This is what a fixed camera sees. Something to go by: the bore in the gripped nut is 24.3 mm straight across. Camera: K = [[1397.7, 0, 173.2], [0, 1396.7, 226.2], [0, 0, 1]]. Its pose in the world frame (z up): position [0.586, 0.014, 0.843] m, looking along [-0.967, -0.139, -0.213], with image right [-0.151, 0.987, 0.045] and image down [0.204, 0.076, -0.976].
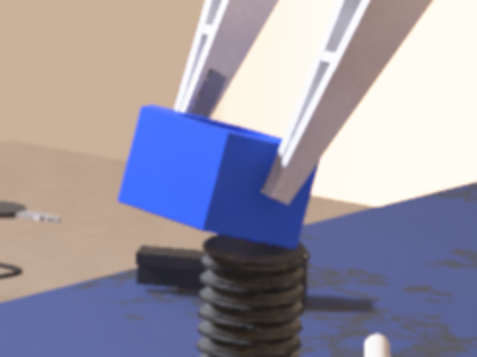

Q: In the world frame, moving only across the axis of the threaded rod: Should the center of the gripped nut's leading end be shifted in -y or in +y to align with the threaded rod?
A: +y
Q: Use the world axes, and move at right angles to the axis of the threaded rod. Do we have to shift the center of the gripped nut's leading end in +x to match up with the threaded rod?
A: no
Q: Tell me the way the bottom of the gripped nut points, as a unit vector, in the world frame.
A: [0.11, -0.19, -0.97]
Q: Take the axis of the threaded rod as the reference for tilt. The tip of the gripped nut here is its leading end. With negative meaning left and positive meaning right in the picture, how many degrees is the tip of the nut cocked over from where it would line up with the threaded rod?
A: -12°
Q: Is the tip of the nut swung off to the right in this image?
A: No.
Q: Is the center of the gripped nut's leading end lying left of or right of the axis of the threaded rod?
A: left
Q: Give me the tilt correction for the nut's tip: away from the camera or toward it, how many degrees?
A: Away from the camera, 6°
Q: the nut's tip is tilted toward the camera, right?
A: yes
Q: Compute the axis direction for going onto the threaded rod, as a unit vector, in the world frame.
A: [0.00, 0.00, -1.00]
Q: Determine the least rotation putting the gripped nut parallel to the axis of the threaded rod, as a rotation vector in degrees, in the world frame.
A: [11, 7, 0]
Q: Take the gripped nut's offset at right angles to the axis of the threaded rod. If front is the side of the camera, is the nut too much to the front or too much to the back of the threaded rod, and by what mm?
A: Too much to the front, 6.4 mm.
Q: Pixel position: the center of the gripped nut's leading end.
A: (209, 220)
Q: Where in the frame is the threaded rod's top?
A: (254, 243)
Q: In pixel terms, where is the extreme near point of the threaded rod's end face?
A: (255, 254)
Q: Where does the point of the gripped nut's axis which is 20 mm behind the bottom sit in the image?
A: (233, 130)
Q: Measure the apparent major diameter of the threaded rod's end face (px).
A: 99 px
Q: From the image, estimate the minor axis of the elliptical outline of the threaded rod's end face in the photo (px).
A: 22 px
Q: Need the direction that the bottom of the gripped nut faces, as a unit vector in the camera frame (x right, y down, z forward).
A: [-0.25, 0.96, 0.12]
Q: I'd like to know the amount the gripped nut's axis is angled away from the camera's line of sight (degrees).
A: 84°
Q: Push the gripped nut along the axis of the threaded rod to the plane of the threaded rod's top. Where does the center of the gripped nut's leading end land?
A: (208, 247)
